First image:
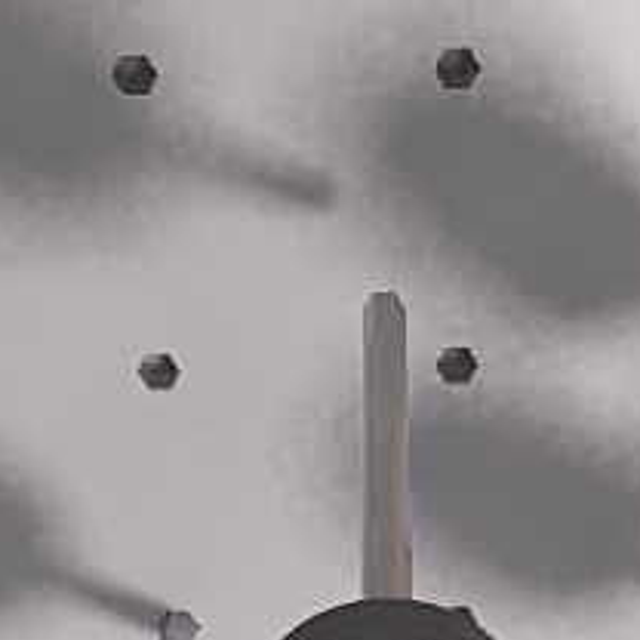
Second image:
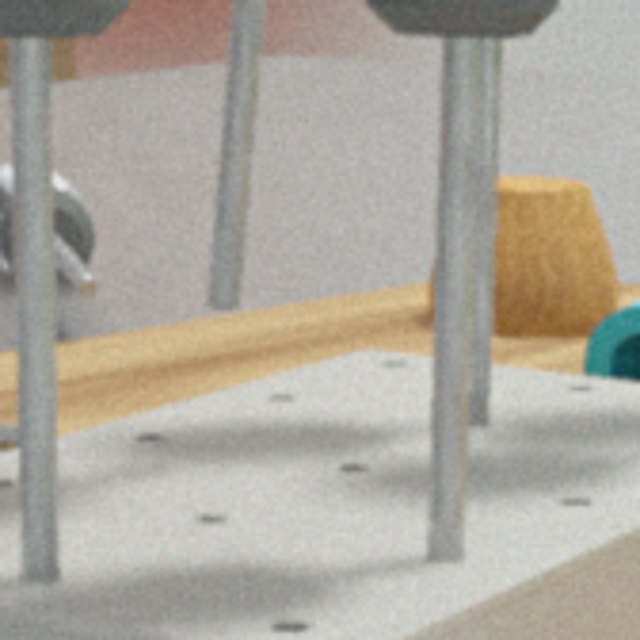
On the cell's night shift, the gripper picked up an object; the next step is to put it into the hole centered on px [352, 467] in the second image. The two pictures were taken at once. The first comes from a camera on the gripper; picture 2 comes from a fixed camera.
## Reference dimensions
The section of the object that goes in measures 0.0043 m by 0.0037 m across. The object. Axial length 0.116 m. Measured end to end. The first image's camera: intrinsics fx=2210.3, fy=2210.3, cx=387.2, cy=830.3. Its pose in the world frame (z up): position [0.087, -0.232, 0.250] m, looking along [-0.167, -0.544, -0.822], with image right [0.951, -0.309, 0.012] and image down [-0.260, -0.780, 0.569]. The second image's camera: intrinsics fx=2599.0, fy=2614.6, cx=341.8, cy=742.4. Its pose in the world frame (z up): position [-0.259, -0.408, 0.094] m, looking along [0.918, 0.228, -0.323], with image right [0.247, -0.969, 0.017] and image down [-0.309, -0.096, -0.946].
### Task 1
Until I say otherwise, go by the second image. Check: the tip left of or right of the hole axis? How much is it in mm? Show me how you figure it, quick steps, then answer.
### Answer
Tip at [223, 307], hole at [352, 467]
Gap along the axis ≈ 20.6 mm
Pushed straight in, it lands at [223, 463]
Its miss has a component of 129.8 px left
Scale that way ≈ 7.58 px/mm
Offset = 129.8 / 7.58 = 17.1 mm
Answer: Left, 17.1 mm
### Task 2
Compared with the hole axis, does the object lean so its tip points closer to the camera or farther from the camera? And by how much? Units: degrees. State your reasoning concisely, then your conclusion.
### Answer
If it were straight, the object would be seen about 81° from end-on
It's seen about 77° from end-on
Its back end leans 81 - 77 = 4° closer to the camera, so its tip points farther from the camera
Answer: Farther, 4°
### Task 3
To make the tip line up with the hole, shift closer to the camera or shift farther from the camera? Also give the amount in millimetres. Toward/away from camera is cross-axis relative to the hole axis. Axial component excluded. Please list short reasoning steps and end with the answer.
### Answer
The second image: tip at [223, 307], hole at [352, 467]
The first image: tip at [384, 307], hole at [456, 366]
Let g be the gap along the axis, d the offset away from the second image's camera, and s the offset to the right in the second image
s ≈ -17.1 mm
In the second image it looks 20.2 mm out along the axis: 0.97 g + 0.22 d + 0.01 s = 20.2
In the first image it looks -6.7 mm across the axis (right is positive): 0.89 d + 0.46 s = -6.7
Solving: g = 20.7 mm, d = 1.3 mm
Answer: Closer, 1.3 mm
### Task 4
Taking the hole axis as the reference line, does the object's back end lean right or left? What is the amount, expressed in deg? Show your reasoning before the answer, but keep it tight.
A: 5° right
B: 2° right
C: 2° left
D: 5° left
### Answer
Tip at [223, 307]
30 mm back along its center line: [243, 70]
If it were straight, that would be at [223, 67]
The difference has a component of 20.2 px right
At about 7.98 px/mm, that's 20.2 / 7.98 = 2.5 mm
Its back end leans asin(2.5 / 30) = 5° that way, so its tip points left
Answer: A
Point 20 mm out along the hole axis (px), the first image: [464, 442]
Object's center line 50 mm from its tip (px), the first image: [386, 590]
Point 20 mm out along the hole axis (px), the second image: [355, 315]
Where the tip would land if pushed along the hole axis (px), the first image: [382, 236]
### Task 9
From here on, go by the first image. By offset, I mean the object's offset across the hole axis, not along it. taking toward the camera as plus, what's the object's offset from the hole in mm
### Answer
+15.5 mm
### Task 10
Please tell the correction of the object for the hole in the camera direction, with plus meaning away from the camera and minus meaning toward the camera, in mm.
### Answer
+15.5 mm
